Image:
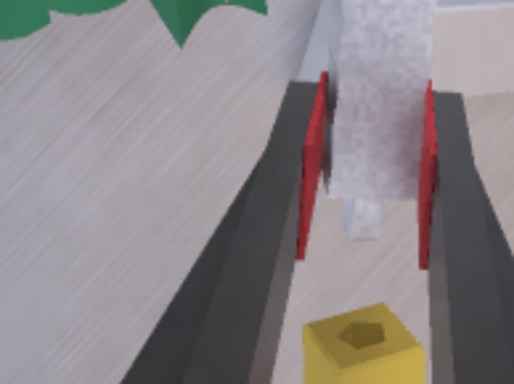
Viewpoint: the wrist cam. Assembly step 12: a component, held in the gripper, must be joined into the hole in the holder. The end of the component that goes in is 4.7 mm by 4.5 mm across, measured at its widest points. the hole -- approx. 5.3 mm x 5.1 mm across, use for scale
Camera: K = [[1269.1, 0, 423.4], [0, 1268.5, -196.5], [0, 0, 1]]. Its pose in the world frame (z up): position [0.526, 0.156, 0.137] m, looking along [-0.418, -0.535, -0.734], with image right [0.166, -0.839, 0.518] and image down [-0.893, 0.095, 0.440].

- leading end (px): x=362, y=233
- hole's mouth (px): x=362, y=334
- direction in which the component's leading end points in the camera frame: [-0.08, 0.99, 0.07]
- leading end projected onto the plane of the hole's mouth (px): x=363, y=286
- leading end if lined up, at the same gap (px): x=361, y=278
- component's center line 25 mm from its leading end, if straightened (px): x=359, y=22
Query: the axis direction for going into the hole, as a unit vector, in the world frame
[-0.95, 0.00, 0.32]
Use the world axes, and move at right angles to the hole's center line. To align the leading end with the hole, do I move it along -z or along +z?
+z
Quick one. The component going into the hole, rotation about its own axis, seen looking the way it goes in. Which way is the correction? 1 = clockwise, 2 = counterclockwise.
2
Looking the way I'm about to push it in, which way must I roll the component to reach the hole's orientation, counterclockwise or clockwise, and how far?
Counterclockwise, 18°.
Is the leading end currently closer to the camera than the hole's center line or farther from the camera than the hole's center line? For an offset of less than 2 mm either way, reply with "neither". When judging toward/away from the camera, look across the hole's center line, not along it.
farther
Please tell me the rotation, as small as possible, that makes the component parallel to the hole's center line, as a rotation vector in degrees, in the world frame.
[2, -2, 7]
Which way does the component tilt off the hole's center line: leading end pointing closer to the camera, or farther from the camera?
closer
